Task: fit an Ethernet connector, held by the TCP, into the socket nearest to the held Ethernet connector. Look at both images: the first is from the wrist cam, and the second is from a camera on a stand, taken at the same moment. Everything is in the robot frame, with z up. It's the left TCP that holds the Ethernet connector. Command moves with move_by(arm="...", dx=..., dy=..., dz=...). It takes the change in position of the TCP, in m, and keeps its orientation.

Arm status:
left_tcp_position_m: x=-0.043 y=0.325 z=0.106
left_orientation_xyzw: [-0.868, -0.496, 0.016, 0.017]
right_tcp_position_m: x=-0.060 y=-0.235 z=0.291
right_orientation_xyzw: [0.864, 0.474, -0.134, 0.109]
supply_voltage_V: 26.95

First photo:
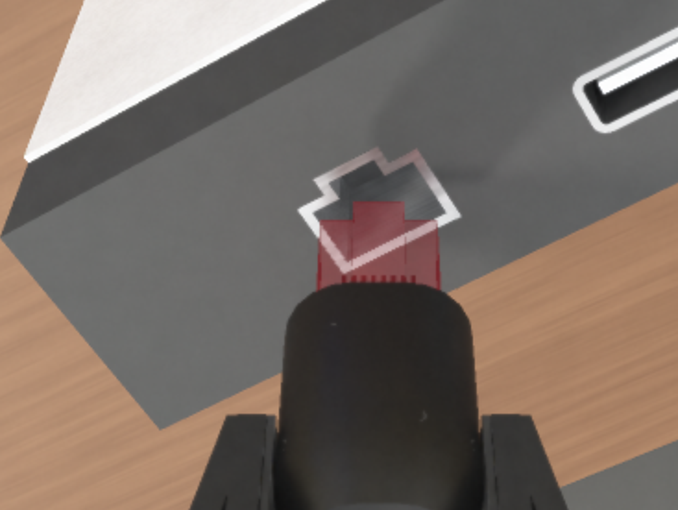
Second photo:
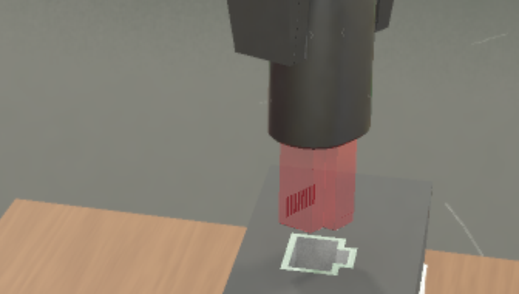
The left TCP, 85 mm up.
move_by(arm="left", dx=0.000, dy=0.000, dz=0.085)
